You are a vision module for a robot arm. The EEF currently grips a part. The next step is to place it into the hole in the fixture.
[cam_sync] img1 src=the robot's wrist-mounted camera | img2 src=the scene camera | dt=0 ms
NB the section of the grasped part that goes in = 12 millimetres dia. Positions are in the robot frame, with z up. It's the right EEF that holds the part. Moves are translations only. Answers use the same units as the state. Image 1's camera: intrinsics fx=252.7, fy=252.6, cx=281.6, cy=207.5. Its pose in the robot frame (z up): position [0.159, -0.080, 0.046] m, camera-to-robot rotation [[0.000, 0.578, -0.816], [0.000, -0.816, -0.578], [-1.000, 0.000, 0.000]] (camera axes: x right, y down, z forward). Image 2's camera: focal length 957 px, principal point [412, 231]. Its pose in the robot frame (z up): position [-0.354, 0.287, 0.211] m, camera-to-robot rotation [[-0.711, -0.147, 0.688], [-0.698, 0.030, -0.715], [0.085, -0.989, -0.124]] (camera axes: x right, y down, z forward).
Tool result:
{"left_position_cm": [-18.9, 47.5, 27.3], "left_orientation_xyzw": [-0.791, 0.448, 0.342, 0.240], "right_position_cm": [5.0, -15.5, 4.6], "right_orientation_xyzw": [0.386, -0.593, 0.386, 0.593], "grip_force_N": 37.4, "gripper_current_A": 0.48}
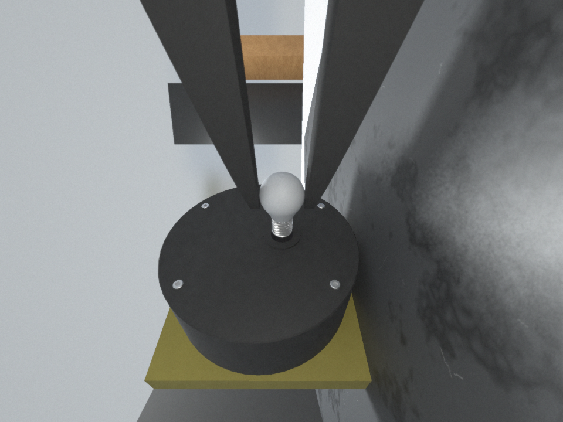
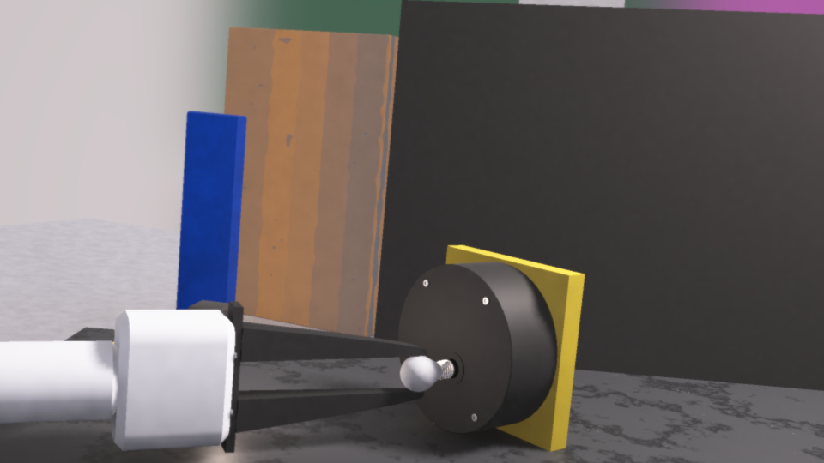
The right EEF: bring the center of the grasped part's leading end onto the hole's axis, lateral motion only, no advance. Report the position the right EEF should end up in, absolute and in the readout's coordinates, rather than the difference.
[5.0, -15.5, 4.6]

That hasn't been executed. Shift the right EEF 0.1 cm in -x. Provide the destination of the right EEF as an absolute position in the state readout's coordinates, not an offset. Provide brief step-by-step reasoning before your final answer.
Now at [5.0, -15.5, 4.6]
Move by [-0.1, 0.0, 0.0]
x: 5.0 - 0.1 = 4.9
y: -15.5 + 0.0 = -15.5
z: 4.6 + 0.0 = 4.6
So: [4.9, -15.5, 4.6]
